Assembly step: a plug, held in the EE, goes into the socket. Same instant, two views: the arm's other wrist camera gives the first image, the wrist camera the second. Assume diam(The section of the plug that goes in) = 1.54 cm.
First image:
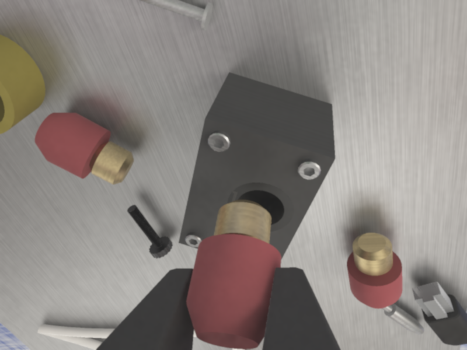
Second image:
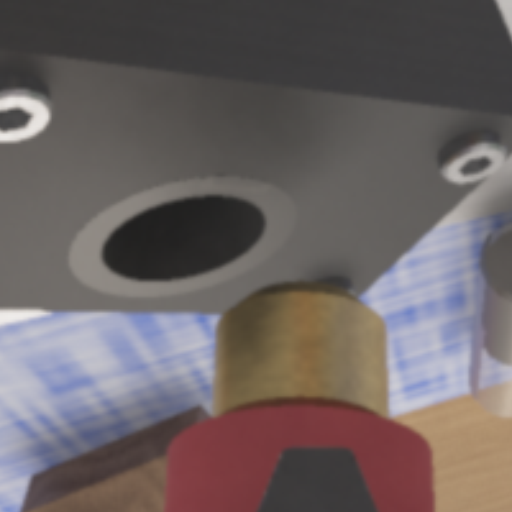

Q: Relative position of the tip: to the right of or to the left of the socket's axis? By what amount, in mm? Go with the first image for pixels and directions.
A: Left, 4.3 mm
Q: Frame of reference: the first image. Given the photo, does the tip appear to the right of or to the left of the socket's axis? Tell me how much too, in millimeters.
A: Left, 4.3 mm
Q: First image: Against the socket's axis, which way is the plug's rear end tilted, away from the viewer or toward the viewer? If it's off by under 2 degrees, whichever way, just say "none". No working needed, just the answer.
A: Away
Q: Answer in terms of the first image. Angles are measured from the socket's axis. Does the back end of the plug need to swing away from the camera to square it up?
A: No
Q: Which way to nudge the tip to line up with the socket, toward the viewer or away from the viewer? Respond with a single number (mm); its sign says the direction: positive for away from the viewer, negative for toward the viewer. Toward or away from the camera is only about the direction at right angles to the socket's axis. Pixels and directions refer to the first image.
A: +7.7
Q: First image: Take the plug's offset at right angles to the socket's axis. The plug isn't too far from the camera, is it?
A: No, it isn't.
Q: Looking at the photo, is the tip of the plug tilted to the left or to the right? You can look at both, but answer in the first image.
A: To the left.
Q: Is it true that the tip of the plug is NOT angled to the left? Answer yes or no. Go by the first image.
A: no
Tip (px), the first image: (245, 210)
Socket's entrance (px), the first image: (260, 208)
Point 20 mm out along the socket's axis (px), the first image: (250, 256)
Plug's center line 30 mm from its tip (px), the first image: (230, 315)
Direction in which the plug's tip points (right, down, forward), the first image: [0.14, -0.79, 0.60]
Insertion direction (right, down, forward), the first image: [0.19, -0.60, 0.77]
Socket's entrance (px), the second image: (184, 239)
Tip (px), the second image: (301, 308)
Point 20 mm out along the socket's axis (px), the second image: (232, 439)
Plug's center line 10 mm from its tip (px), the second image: (300, 413)
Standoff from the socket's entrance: 10.0 mm
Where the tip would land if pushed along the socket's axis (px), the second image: (274, 215)
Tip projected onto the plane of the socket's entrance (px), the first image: (250, 188)
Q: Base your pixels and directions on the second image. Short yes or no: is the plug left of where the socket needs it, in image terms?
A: No
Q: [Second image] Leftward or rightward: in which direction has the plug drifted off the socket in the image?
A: Rightward
